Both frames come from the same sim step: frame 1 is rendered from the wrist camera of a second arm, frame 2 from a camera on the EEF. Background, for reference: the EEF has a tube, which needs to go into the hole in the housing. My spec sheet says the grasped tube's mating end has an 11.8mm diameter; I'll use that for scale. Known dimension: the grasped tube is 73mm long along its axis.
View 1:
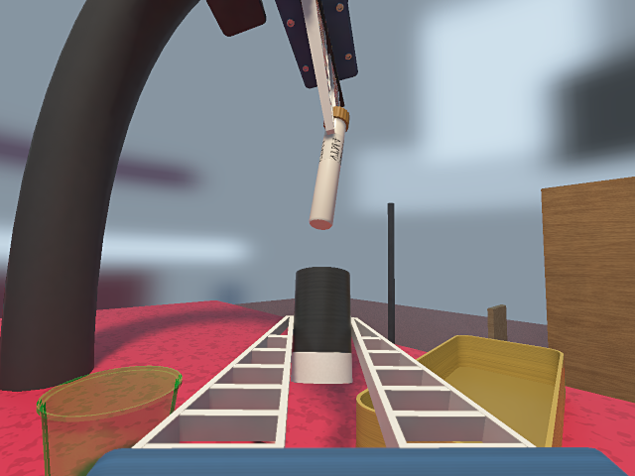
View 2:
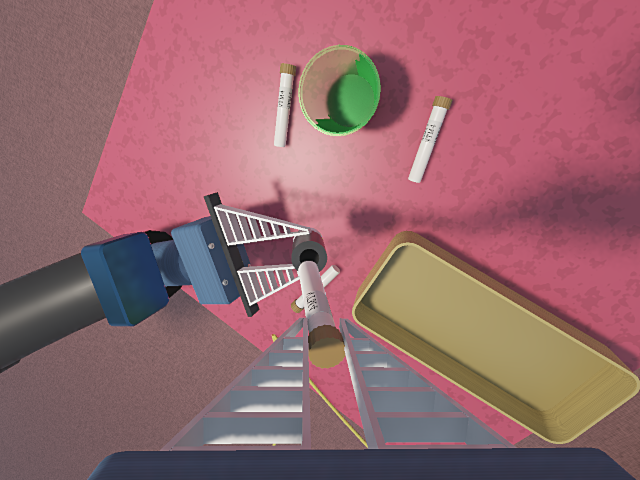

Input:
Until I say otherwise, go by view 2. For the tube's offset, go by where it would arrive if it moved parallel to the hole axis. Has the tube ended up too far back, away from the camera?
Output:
No
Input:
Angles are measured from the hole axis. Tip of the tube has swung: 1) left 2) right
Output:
1
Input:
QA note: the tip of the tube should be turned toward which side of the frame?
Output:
Right
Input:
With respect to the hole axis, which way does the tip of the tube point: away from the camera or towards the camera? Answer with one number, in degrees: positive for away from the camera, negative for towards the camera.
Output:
-6
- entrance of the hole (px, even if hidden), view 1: (322, 274)
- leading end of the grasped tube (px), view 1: (320, 224)
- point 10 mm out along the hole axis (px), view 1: (323, 253)
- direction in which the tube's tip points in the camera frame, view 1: [-0.14, 0.89, -0.44]
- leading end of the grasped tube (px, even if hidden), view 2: (308, 269)
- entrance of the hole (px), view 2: (309, 258)
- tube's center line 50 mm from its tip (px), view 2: (319, 317)
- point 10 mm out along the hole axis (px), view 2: (309, 263)
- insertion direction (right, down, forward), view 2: [-0.06, -0.24, 0.97]
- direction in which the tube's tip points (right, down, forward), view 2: [-0.15, -0.34, 0.93]
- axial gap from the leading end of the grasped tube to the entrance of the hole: 24 mm
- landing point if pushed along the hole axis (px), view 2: (307, 256)
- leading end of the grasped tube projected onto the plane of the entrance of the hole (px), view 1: (319, 273)
